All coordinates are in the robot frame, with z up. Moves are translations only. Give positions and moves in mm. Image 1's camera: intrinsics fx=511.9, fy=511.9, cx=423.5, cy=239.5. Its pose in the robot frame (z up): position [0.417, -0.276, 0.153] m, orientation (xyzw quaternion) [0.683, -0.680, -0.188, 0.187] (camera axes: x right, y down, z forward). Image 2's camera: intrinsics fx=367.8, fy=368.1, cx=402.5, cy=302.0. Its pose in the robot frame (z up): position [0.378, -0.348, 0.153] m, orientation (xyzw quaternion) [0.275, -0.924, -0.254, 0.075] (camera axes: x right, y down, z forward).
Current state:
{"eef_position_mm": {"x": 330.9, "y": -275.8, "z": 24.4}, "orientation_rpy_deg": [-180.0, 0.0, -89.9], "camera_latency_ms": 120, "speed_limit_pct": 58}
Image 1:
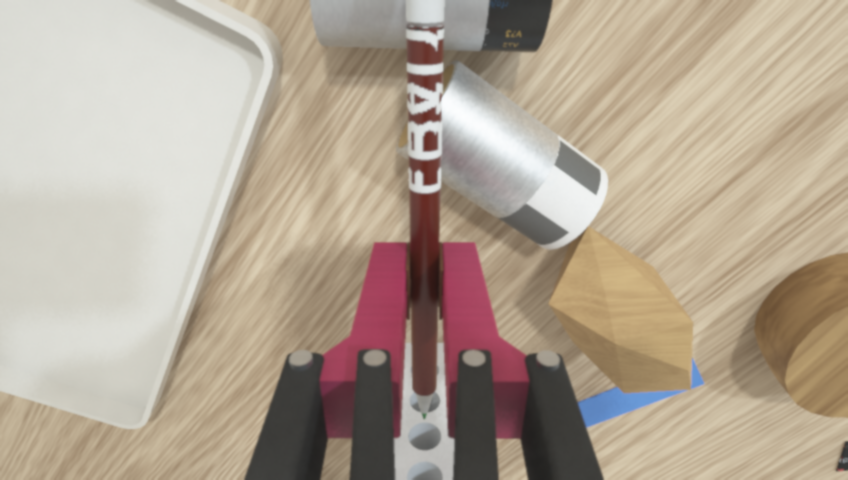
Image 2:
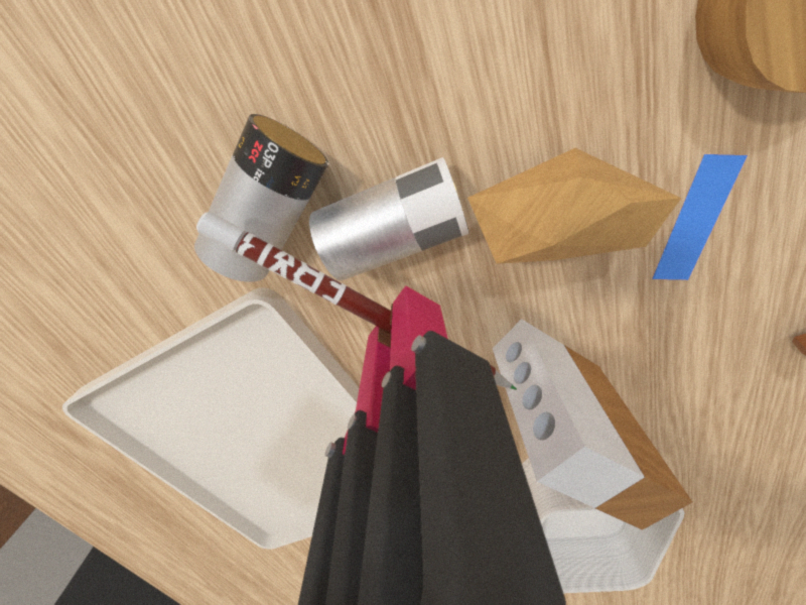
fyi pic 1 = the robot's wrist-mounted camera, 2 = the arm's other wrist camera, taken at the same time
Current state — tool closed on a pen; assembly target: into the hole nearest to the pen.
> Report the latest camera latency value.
120 ms
